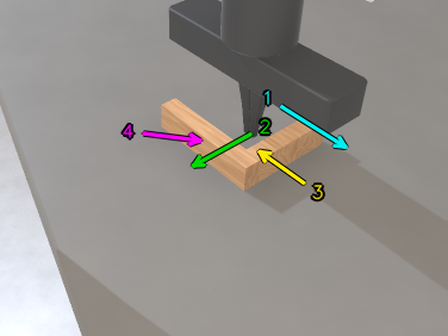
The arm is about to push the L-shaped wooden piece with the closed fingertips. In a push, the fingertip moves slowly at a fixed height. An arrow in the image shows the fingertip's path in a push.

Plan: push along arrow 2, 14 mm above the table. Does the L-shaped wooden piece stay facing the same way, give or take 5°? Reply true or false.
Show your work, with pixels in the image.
The push goes from (250, 134) to (193, 165).
In the image, it goes mostly left.
The center of mass is at (239, 143).
The push's line passes through the center of mass.
Pushing left, through the center of mass, slides it with almost no turn.
Answer: true
